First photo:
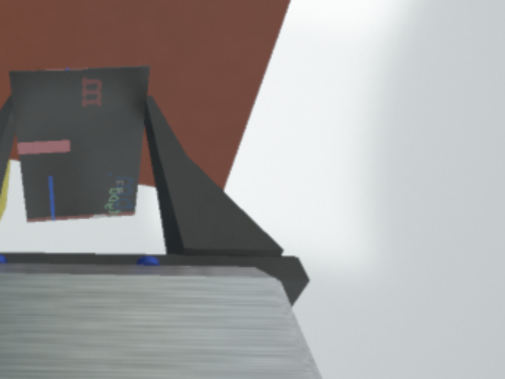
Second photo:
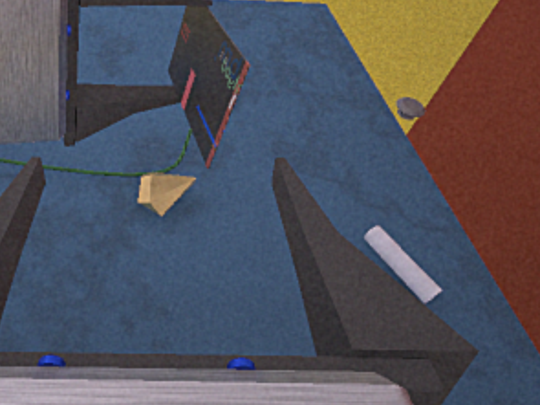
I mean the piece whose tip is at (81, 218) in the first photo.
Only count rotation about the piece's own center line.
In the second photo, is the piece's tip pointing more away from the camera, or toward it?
Toward
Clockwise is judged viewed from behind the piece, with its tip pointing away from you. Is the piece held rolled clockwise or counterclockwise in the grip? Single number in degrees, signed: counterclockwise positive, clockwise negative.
+5.5
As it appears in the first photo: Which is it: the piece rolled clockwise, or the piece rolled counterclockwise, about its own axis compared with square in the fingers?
Counterclockwise
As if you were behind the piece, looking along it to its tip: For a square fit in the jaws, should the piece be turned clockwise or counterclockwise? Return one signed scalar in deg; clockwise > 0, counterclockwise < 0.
+5.5
